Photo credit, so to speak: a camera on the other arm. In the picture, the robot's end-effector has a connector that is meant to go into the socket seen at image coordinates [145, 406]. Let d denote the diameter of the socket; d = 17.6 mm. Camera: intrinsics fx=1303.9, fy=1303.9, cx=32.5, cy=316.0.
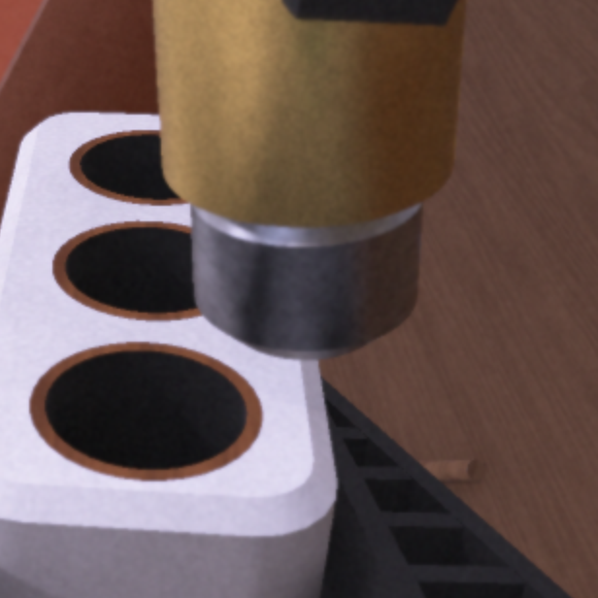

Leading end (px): (303, 317)
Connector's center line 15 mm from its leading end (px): (305, 146)
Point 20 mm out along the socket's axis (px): (157, 201)
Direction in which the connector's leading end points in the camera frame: [0.10, 0.84, 0.53]
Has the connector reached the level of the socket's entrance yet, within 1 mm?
No
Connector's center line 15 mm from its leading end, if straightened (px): (326, 146)
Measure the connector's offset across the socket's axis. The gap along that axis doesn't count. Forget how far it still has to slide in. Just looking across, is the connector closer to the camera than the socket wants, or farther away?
closer
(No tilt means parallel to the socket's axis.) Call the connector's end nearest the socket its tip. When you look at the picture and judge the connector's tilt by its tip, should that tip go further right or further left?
The tip should go further left.
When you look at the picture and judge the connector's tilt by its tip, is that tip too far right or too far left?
The tip is too far right.
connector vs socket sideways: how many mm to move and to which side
12 mm, left
